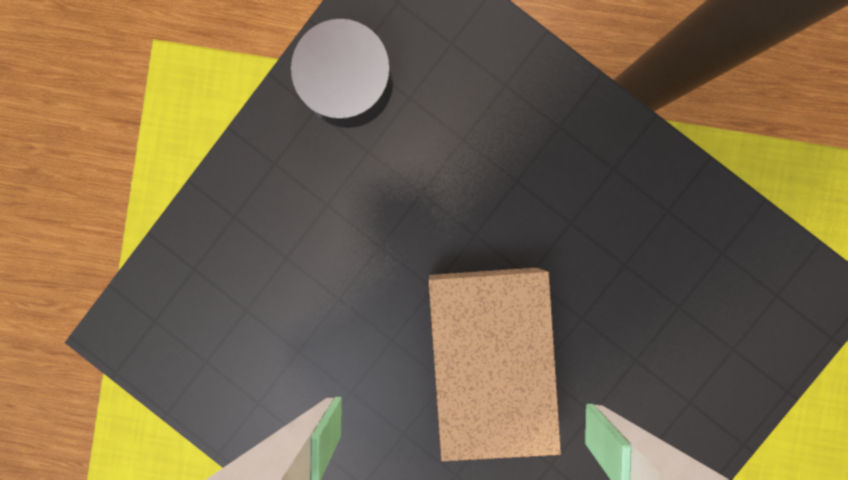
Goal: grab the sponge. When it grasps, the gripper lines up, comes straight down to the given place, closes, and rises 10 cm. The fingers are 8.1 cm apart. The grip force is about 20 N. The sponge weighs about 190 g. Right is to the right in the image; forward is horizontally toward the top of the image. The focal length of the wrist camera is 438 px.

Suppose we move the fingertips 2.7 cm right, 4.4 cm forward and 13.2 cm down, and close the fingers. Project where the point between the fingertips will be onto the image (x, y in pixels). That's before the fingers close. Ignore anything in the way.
[492, 261]

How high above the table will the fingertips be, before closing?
1.2 cm

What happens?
A finger catches its edge, and pushes it aside.
